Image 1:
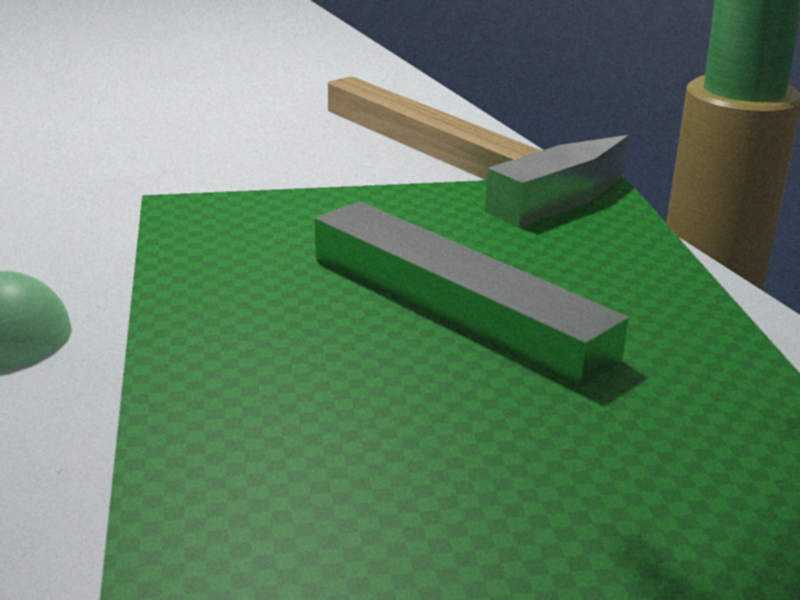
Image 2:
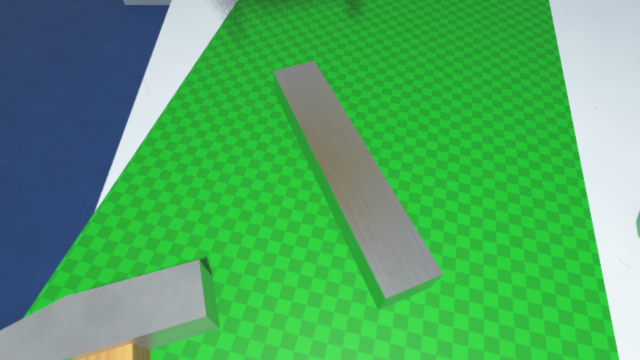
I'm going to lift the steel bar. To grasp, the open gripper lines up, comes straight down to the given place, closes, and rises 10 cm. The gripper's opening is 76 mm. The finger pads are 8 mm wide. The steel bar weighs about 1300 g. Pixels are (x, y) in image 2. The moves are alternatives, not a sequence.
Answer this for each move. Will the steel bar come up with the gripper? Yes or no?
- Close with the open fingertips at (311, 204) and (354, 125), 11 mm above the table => No
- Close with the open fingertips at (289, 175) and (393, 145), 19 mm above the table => Yes
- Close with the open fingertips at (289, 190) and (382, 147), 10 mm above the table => Yes
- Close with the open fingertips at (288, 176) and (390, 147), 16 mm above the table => Yes
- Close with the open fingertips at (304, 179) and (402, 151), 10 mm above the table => Yes
